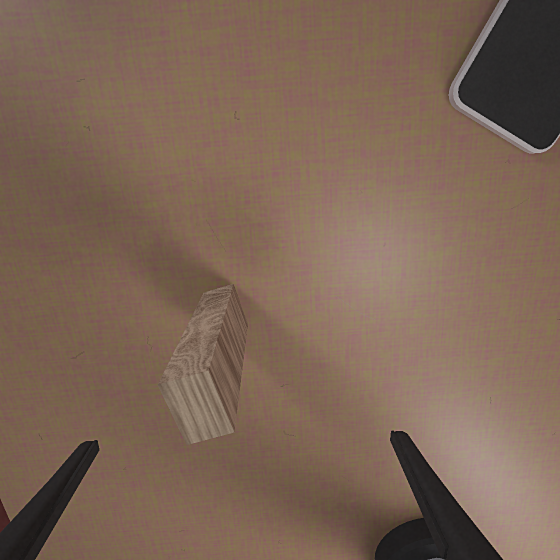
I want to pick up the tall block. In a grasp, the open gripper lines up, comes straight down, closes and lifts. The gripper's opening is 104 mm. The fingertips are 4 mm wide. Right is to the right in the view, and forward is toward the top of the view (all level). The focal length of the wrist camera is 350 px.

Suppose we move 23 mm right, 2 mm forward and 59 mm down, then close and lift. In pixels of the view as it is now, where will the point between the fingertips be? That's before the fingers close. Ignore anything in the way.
[296, 350]

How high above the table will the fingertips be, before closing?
60 mm

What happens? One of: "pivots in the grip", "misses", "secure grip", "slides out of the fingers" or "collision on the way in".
collision on the way in
